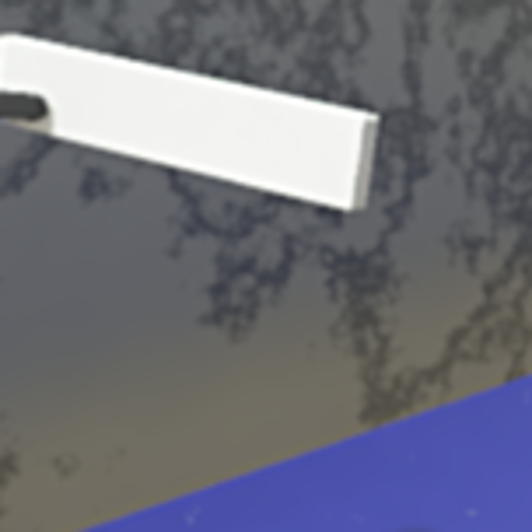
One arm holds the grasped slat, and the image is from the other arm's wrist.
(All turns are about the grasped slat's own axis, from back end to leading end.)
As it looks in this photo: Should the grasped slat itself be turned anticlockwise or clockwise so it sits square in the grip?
anticlockwise
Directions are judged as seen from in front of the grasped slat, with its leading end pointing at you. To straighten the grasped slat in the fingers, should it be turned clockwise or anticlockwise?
anticlockwise
